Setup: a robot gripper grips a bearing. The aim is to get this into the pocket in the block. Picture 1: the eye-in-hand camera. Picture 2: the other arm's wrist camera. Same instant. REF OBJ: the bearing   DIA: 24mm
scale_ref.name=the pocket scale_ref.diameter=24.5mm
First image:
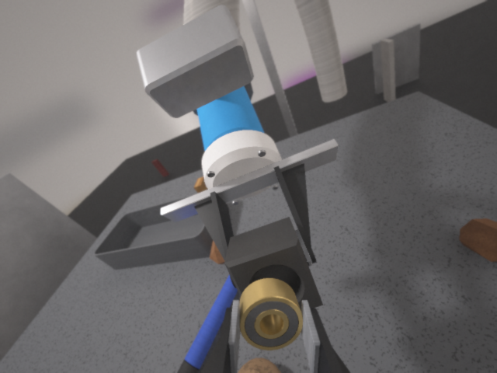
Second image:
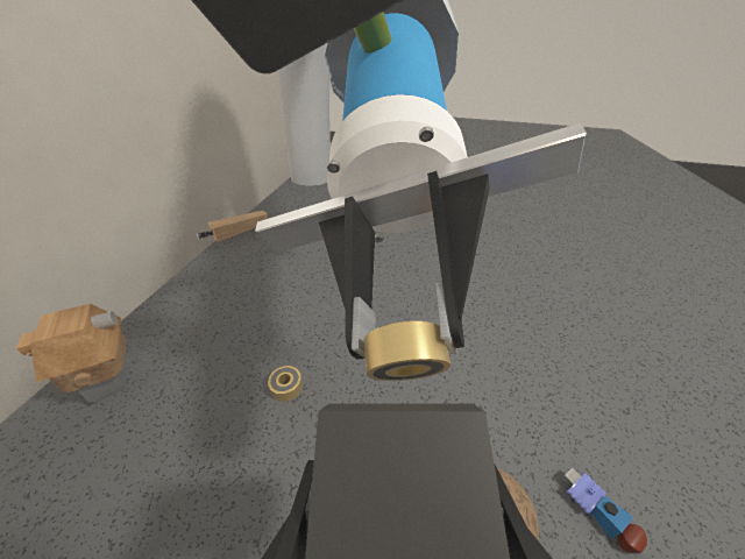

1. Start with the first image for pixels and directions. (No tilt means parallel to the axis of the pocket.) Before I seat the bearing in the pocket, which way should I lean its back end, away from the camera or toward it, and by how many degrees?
Away from the camera, by 2 degrees.
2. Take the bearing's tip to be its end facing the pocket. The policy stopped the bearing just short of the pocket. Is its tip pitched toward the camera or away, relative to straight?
Its tip is pitched away from the camera.
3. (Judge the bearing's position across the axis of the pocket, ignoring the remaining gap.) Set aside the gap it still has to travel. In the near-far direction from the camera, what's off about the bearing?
It's too near the camera.
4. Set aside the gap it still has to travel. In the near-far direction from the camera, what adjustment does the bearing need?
Move it farther from the camera.
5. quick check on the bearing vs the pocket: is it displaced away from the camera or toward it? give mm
toward the camera, 2.7 mm
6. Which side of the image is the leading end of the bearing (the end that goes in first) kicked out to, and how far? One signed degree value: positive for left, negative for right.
5°
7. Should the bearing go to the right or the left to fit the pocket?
It should go to the right.
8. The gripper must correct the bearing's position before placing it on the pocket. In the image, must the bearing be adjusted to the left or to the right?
To the right
